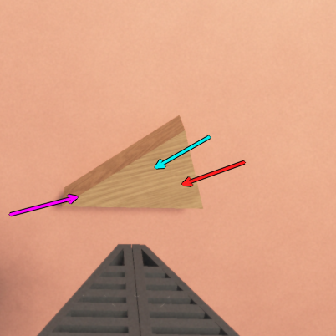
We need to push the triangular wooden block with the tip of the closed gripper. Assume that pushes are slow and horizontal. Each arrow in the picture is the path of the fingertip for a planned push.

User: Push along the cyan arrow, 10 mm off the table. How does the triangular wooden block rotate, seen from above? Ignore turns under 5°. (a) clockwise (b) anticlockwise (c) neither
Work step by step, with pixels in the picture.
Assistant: The push goes from (208, 137) to (156, 167).
In the picture, it goes mostly left.
The center of mass is at (147, 174).
The push's line passes through the center of mass.
Pushing left, through the center of mass, slides it with almost no turn.
Answer: c
